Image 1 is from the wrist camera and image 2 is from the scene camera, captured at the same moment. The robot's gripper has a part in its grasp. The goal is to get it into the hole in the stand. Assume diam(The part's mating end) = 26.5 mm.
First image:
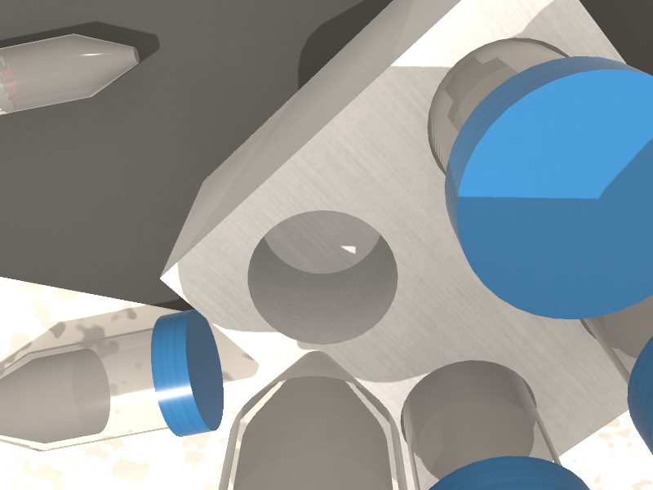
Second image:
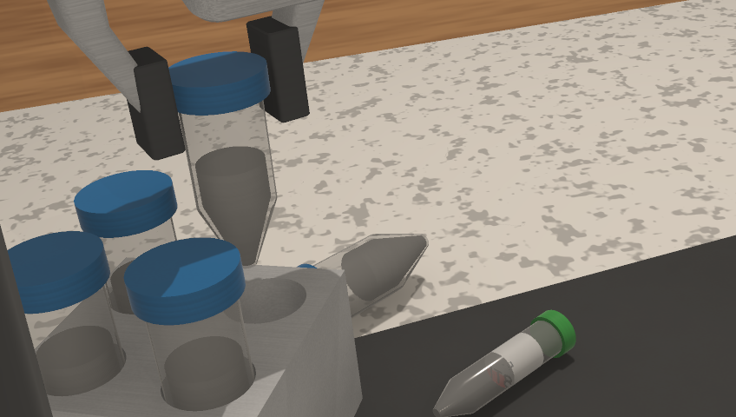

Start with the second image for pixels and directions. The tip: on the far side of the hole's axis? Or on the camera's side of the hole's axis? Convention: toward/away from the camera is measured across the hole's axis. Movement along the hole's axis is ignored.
Far side
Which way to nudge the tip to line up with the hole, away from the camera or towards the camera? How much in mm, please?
Towards, 13.8 mm
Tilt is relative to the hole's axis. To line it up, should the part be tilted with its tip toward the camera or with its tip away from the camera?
Tilt it 2° with its tip toward the camera.
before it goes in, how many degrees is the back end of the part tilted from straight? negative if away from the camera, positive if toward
+2°
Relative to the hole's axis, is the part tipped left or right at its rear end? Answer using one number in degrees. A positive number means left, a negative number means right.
-1
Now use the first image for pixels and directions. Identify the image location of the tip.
[316, 366]
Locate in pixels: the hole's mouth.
[322, 280]
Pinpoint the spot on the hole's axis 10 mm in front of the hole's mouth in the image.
[323, 306]
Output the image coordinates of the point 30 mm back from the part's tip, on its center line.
[313, 477]
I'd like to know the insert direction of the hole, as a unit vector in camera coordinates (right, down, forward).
[-0.02, -0.41, 0.91]
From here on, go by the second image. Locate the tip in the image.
[247, 263]
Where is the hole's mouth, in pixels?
[264, 300]
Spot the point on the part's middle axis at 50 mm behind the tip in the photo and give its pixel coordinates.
[224, 127]
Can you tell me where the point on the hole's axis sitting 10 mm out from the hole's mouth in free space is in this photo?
[259, 273]
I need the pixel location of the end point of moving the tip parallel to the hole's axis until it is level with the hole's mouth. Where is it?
[250, 281]
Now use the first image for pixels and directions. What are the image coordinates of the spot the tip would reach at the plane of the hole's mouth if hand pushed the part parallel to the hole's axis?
[316, 345]
